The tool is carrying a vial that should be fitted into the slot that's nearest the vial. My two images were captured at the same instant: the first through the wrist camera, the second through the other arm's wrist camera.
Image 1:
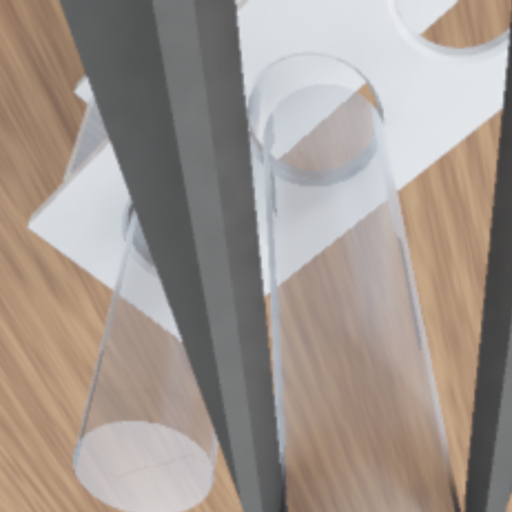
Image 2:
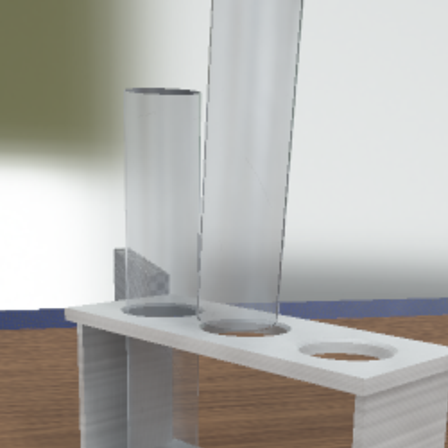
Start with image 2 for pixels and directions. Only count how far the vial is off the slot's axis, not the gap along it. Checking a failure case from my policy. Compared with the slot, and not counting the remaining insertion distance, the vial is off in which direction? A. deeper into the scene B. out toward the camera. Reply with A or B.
B
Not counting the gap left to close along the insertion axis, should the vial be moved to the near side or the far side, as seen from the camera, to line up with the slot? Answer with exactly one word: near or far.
far
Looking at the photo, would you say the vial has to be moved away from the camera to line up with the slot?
Yes
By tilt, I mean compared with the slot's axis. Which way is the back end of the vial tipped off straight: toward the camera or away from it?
The back end is tipped toward the camera.
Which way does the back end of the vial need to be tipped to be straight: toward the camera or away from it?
The back end needs to be tipped away from the camera.
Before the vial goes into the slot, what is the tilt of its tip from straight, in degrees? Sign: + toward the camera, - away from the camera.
-5°
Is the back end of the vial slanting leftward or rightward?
It slants rightward.
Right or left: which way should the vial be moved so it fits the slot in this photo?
right
